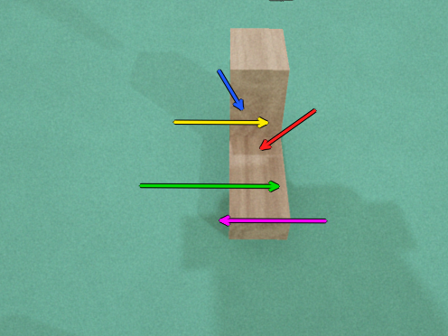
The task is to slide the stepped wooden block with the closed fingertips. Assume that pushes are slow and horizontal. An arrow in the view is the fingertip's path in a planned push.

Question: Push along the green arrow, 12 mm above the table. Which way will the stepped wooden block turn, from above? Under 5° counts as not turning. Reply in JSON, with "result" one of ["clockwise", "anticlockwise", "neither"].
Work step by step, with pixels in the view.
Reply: The push goes from [140, 185] to [277, 186].
In the view, it goes mostly right.
The center of mass is at [255, 117]. Projected to the push's height, it's at [254, 133].
The push's line passes below the center of mass.
Pushing right, below the center of mass, turns it counterclockwise.
Answer: {"result": "anticlockwise"}
